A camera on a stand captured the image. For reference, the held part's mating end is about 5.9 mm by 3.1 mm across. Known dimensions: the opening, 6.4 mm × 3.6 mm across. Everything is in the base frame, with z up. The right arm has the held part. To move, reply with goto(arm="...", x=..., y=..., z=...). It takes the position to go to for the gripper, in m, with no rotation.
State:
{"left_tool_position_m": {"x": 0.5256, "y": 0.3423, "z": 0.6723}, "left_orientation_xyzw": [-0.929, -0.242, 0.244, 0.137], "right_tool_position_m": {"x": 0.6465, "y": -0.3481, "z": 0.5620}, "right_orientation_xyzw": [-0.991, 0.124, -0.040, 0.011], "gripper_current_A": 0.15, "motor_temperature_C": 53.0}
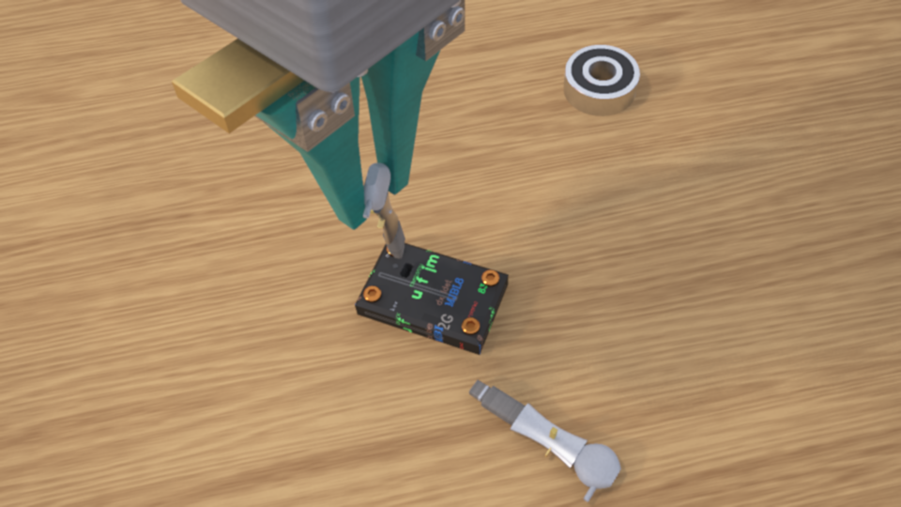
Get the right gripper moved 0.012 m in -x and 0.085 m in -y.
goto(arm="right", x=0.6345, y=-0.4331, z=0.5620)
